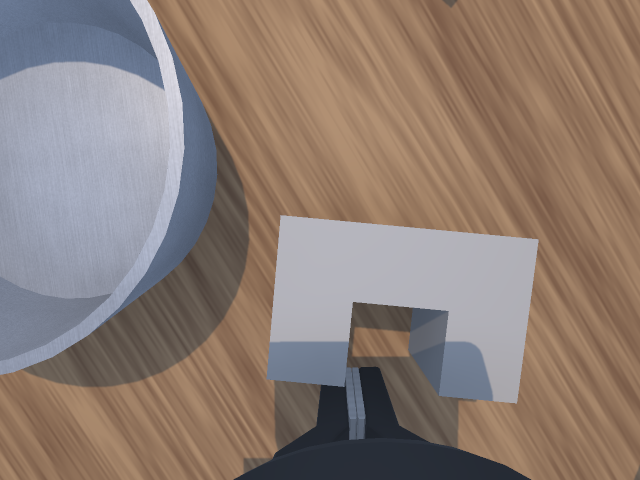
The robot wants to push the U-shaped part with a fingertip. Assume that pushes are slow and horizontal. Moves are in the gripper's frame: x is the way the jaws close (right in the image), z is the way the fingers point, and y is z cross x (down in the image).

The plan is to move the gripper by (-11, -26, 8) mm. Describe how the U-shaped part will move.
It slides, and turns clockwise by about 25° (seen from above).

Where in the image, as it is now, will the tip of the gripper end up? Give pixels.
(322, 307)
